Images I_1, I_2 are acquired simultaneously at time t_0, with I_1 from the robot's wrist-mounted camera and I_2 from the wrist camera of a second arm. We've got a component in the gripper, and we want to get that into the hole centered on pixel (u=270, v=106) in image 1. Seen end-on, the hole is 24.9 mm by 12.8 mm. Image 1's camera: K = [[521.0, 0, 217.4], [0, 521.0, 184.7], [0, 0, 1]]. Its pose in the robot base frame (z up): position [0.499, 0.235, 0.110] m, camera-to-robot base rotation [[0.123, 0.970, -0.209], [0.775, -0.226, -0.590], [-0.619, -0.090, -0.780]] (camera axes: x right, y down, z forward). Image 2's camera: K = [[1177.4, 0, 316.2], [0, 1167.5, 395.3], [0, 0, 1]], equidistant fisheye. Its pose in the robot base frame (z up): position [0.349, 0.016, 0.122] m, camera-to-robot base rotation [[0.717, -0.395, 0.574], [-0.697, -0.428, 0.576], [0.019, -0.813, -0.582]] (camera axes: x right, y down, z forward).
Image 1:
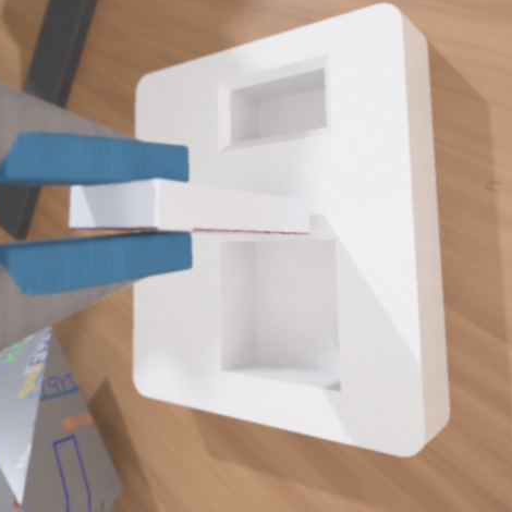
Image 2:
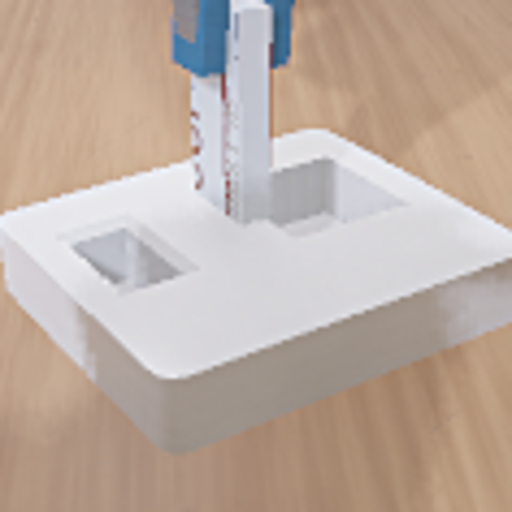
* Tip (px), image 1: [269, 218]
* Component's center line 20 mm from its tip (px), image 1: [210, 213]
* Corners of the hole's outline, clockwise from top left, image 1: [224, 88], [320, 65], [322, 125], [225, 142]
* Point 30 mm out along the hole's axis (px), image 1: [176, 70]
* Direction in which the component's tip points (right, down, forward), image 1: [0.61, 0.09, 0.79]
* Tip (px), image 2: [232, 206]
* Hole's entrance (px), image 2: [125, 251]
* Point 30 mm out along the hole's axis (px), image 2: [115, 105]
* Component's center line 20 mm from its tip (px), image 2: [230, 113]
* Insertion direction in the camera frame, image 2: [-0.02, 0.81, 0.58]
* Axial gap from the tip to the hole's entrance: 2.3 mm
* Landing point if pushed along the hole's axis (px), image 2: [232, 216]
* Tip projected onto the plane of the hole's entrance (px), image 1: [275, 218]

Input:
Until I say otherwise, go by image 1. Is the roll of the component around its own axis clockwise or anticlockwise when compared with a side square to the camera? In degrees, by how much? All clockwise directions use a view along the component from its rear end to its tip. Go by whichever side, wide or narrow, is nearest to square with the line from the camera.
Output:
Anticlockwise, 5°

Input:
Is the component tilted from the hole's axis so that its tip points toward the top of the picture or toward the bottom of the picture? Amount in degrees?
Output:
0°

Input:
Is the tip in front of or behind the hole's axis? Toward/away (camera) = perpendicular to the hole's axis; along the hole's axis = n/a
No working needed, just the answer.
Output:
In front

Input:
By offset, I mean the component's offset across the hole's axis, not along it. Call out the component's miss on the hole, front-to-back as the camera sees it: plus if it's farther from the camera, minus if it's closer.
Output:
-8.2 mm

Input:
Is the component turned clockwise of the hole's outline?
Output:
Yes.

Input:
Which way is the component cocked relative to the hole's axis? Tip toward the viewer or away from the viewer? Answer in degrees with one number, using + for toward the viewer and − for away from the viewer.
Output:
-1
